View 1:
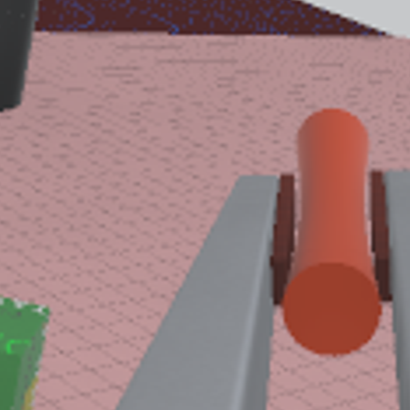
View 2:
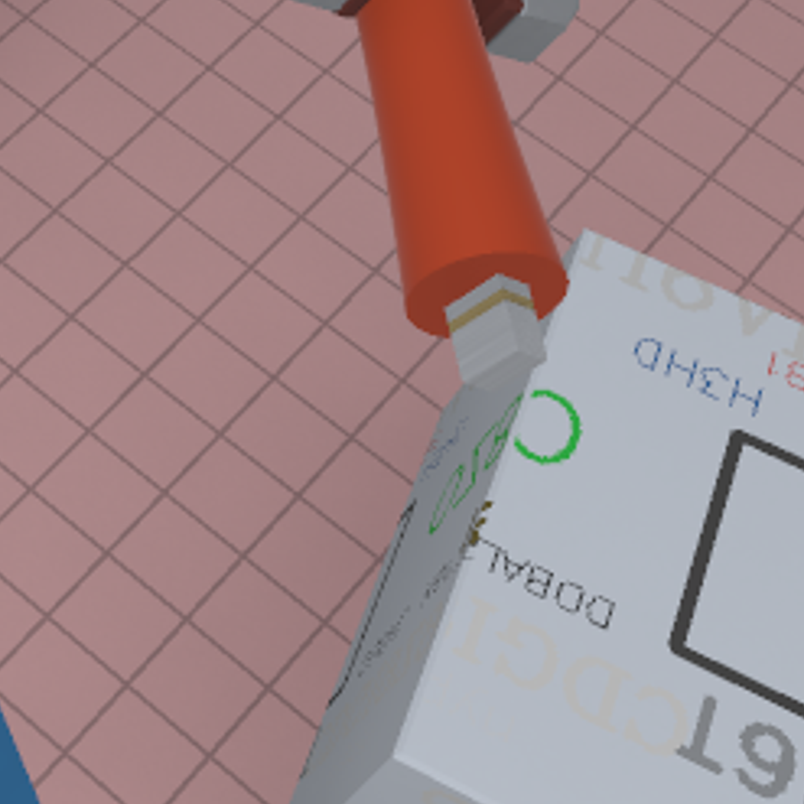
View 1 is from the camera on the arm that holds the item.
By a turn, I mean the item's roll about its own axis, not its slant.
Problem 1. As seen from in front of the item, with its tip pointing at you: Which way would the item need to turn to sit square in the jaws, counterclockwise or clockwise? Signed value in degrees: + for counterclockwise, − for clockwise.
9
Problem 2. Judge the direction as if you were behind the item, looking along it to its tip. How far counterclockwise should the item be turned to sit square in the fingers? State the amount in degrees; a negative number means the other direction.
-9
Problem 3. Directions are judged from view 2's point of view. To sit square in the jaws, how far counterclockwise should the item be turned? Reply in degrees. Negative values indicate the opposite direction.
9
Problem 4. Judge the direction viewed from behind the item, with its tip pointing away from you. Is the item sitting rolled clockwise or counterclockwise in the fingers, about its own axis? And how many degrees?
counterclockwise, 9 degrees
